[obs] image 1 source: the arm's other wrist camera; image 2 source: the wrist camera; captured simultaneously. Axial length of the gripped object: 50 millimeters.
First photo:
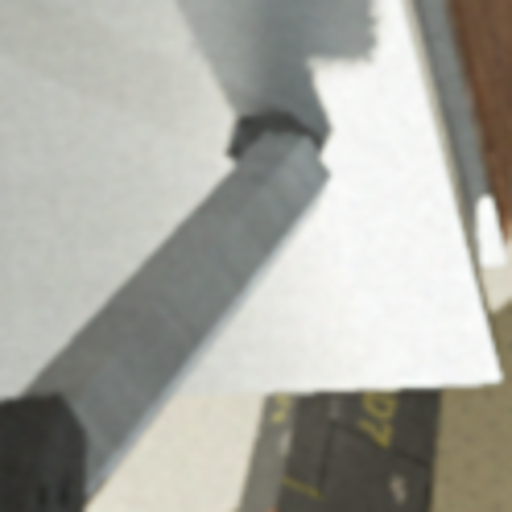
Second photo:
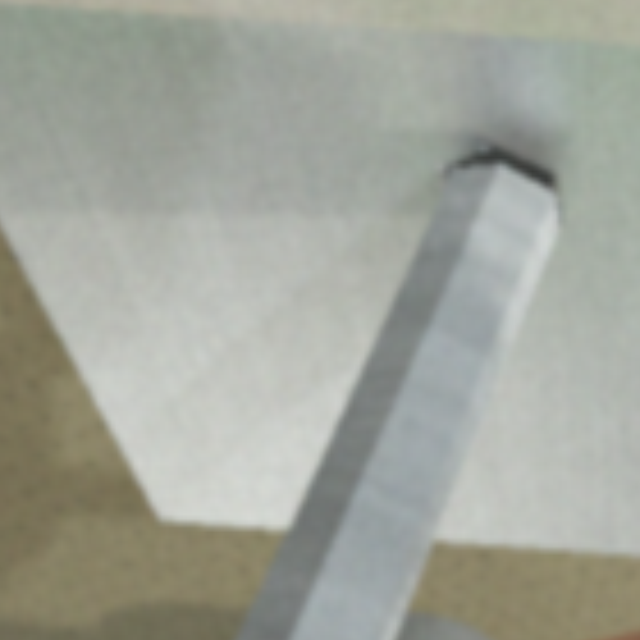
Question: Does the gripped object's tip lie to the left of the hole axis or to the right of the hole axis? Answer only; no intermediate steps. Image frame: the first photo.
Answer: Right
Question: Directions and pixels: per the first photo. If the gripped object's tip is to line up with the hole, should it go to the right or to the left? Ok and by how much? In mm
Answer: 2.2 mm left
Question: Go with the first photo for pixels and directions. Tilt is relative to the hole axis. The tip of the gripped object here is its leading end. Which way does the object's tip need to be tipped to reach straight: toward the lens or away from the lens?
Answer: Toward the lens, by 5.3°.
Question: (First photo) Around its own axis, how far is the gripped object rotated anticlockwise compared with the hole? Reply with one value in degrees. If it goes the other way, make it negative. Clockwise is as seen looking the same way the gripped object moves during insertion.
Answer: -1.4
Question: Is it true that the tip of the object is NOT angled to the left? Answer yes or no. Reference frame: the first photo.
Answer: yes
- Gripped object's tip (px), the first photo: (293,169)
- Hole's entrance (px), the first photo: (275,149)
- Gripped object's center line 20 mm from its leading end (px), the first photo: (180,301)
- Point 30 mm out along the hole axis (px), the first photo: (195,426)
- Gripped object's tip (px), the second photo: (508,196)
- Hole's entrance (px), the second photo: (500,196)
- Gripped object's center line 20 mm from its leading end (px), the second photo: (402,441)
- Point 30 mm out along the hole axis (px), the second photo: (417,549)
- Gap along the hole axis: 1.8 mm
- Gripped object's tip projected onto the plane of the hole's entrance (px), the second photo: (512,179)
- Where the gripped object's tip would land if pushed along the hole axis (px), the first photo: (297,155)
